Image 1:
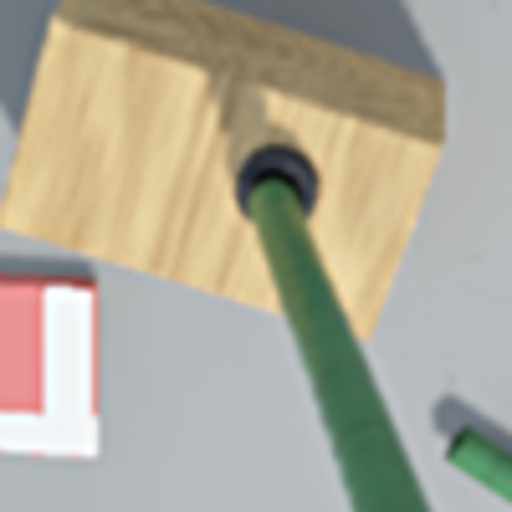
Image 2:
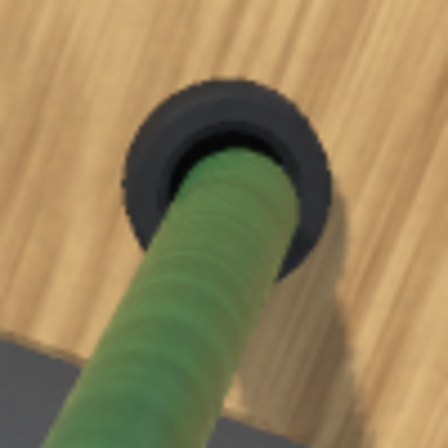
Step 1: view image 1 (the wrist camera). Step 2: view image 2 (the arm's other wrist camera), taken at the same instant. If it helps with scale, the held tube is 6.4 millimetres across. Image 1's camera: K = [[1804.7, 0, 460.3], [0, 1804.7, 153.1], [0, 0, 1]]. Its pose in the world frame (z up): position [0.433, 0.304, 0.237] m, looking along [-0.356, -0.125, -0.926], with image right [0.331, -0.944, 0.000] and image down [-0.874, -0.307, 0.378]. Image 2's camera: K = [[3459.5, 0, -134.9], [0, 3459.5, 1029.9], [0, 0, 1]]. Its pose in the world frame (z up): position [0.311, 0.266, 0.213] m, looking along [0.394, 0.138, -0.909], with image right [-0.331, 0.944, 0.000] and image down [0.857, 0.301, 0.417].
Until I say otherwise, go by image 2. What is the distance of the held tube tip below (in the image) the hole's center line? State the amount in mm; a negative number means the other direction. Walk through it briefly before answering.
Tip at (237, 211), hole at (230, 195)
Gap along the axis ≈ 3.8 mm
Pushed straight in, it lands at (230, 196)
Its miss has a component of 0.9 px toward the bottom of the picture
Scale that way ≈ 19.05 px/mm
Offset = 0.9 / 19.05 = 0.0 mm
Answer: 0.0
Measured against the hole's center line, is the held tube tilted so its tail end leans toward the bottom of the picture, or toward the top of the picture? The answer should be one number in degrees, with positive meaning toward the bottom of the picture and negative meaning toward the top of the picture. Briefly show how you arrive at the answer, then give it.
Tip at (237, 211)
30 mm back along its center line: (149, 396)
If it were straight, that would be at (303, 348)
The difference has a component of 52.8 px toward the bottom of the picture
At about 22.28 px/mm, that's 52.8 / 22.28 = 2.4 mm
Its tail end leans asin(2.4 / 30) = 5° that way, so its tip points toward the top of the picture
Answer: 5
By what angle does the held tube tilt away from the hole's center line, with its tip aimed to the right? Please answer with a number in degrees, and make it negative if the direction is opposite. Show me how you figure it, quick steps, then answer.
Tip at (237, 211)
30 mm back along its center line: (149, 396)
If it were straight, that would be at (303, 348)
The difference has a component of 150.0 px to the left
At about 22.52 px/mm, that's 150.0 / 22.52 = 6.7 mm
Its tail end leans asin(6.7 / 30) = 13° that way, so its tip points to the right
Answer: 13
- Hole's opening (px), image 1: (275, 194)
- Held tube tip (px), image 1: (272, 206)
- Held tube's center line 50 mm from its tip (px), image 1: (336, 368)
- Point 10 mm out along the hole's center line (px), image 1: (268, 227)
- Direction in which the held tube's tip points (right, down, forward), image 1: [-0.22, -0.29, 0.93]
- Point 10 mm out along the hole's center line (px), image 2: (249, 234)
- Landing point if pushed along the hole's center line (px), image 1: (275, 194)
